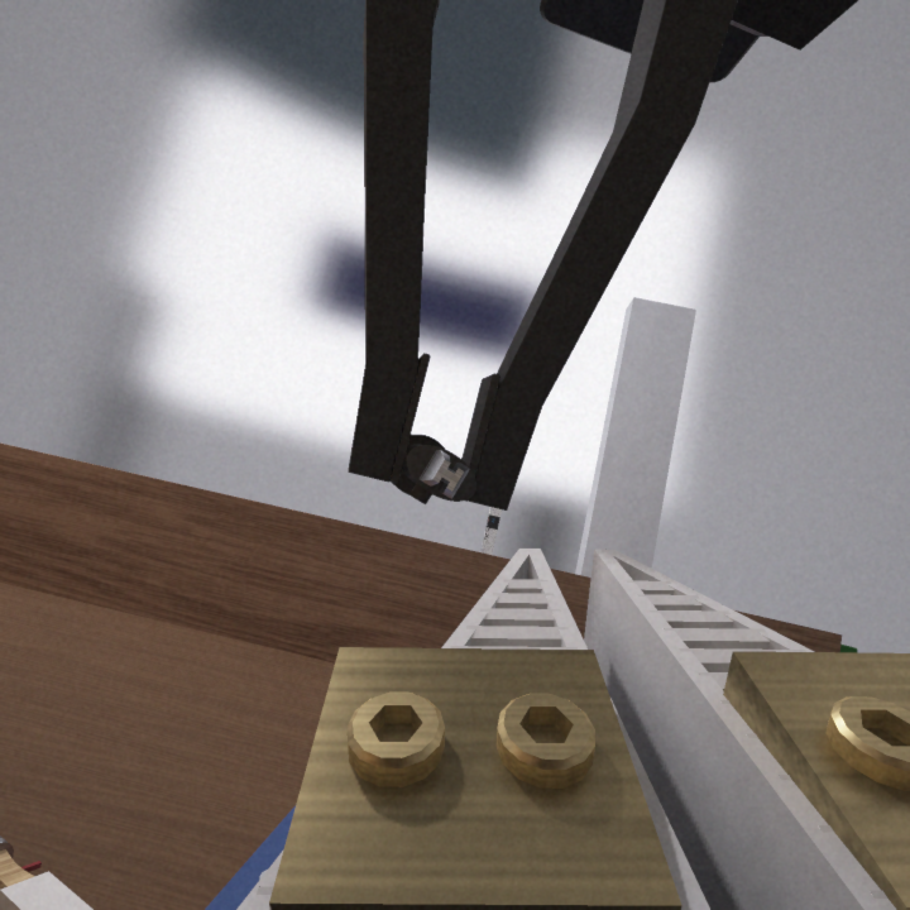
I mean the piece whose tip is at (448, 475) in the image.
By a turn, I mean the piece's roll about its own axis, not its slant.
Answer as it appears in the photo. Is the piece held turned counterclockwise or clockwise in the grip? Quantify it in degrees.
17° clockwise
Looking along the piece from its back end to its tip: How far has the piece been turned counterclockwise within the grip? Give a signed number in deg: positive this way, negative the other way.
17
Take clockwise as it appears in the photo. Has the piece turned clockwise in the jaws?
yes
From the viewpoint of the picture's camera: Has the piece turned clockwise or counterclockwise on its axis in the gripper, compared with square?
clockwise
